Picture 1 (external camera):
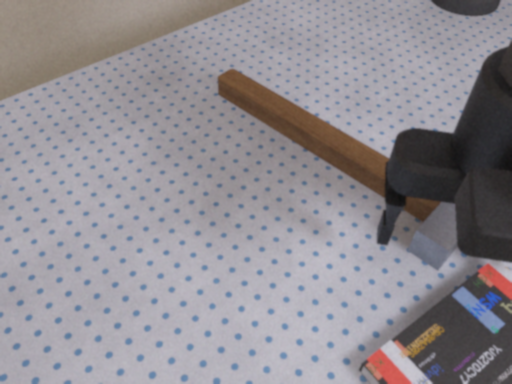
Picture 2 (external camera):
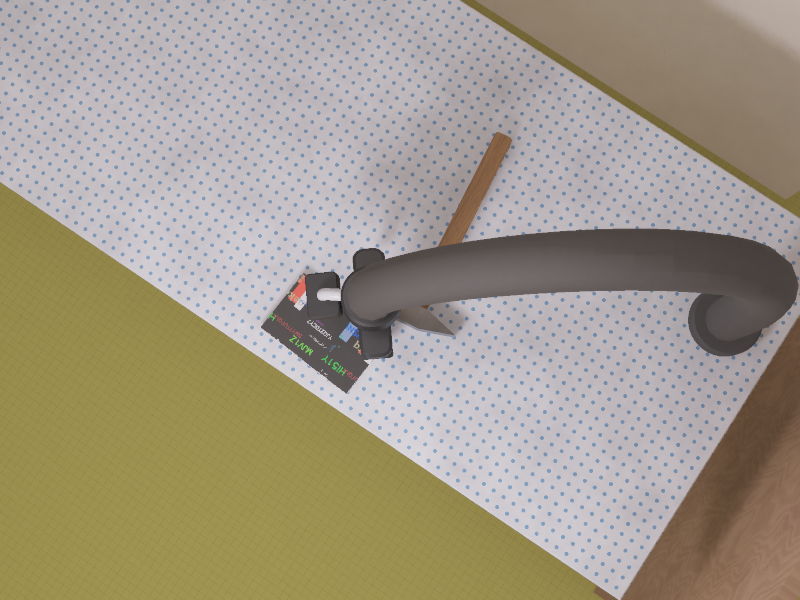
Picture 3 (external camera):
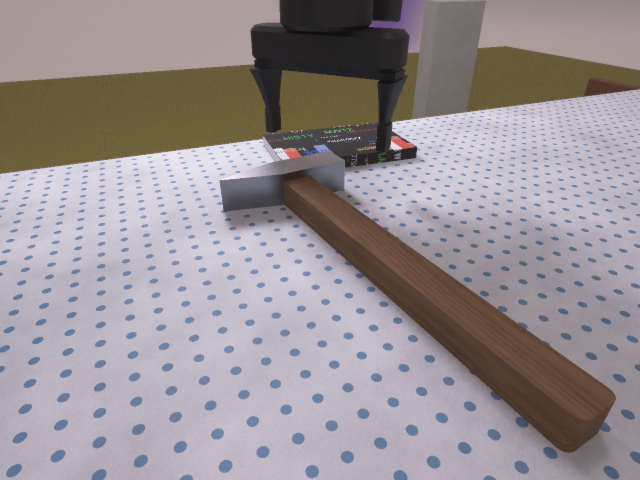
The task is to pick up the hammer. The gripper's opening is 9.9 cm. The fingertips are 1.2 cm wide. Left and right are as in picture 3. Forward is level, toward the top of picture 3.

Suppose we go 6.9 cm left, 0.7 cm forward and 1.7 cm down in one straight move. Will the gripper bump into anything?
Yes.
